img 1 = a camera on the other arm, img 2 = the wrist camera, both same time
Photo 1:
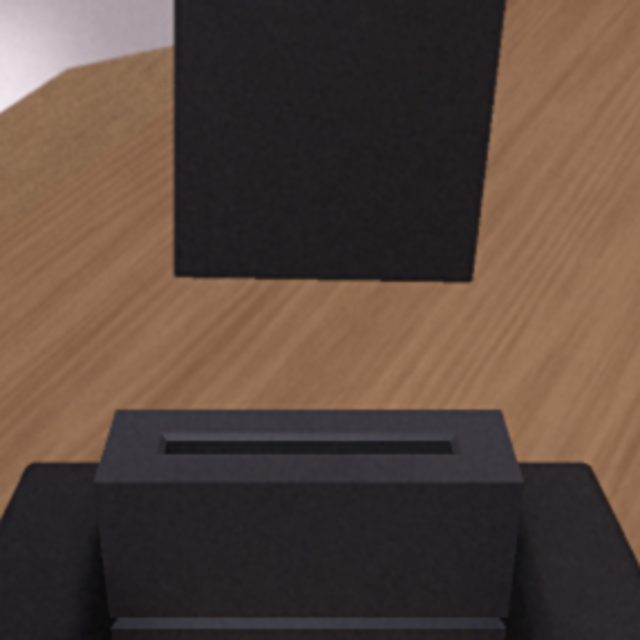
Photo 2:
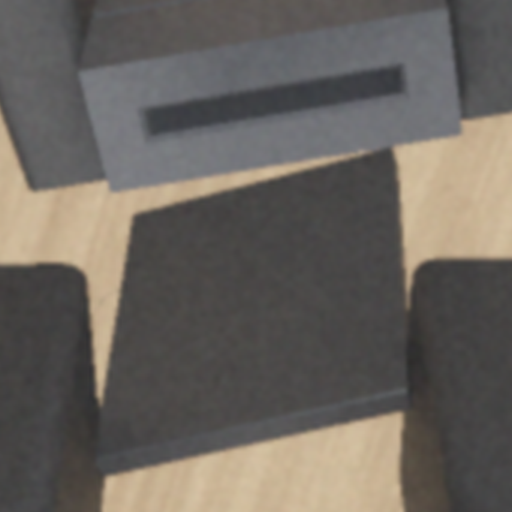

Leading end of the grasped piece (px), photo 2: [263, 188]
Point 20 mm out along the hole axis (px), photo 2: [274, 200]
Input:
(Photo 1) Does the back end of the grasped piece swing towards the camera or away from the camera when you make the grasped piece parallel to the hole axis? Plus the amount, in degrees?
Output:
Towards, 6°
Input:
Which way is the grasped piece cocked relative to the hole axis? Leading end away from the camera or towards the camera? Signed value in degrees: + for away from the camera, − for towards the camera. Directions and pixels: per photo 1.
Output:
-6
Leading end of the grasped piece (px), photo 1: [324, 277]
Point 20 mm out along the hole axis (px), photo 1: [308, 212]
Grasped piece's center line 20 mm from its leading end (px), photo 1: [340, 2]
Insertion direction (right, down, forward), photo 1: [0.00, 0.83, 0.55]
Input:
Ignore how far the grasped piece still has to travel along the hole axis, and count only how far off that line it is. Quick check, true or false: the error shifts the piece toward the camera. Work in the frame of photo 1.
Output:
False
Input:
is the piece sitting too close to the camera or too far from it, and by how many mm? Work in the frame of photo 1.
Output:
too far from the camera, 1.6 mm
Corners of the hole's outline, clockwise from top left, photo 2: [143, 112], [399, 68], [403, 95], [149, 138]
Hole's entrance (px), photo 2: [273, 104]
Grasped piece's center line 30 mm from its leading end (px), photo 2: [251, 417]
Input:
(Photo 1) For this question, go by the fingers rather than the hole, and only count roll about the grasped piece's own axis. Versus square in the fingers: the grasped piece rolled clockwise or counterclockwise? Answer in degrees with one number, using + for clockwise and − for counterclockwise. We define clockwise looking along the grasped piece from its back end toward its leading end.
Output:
-18
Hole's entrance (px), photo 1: [308, 443]
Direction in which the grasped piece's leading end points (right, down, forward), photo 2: [0.02, -0.64, 0.77]
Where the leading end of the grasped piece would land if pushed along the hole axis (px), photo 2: [263, 121]
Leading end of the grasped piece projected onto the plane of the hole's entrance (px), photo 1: [322, 434]
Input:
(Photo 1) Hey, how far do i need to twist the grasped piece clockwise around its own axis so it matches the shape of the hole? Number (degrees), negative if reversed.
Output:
8
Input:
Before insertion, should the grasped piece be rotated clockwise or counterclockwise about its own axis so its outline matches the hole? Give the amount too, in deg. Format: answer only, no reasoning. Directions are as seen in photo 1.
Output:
Clockwise, 8°
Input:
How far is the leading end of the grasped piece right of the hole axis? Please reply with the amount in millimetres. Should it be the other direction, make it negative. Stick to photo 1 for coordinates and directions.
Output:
1.2
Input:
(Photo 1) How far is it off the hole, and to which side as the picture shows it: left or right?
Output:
1.2 mm to the right
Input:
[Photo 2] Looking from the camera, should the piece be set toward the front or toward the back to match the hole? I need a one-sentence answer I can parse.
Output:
It should be set toward the front.
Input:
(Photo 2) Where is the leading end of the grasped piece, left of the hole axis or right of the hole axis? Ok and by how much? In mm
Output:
Left, 1.0 mm
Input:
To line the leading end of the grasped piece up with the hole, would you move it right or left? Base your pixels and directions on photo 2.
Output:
Right
